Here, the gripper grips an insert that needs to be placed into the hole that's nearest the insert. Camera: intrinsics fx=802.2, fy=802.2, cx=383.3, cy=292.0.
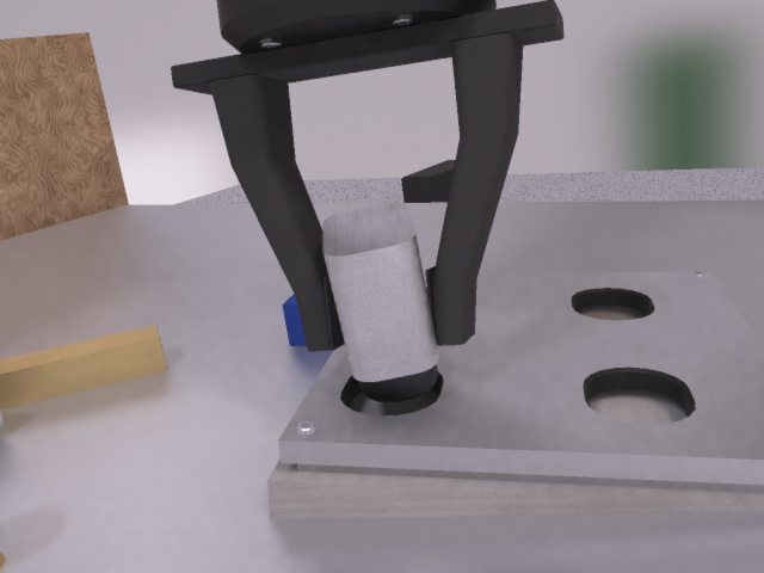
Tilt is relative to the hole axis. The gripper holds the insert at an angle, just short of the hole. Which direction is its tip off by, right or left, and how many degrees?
Right, 8 degrees
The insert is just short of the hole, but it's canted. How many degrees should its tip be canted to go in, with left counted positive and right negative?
+8°
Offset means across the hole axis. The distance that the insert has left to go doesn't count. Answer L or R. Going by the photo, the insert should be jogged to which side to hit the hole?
L
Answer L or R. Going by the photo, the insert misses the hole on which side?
R
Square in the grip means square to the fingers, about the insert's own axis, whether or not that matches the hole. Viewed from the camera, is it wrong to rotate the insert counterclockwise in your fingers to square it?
Yes
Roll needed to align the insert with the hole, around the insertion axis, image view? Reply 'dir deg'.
cw 13
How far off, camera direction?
2.4 mm too far from the camera.
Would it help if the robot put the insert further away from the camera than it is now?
No
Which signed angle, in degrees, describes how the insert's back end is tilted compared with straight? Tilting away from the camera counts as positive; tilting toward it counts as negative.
-6°
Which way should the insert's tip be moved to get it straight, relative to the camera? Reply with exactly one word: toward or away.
toward
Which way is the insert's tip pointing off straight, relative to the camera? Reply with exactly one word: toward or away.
away
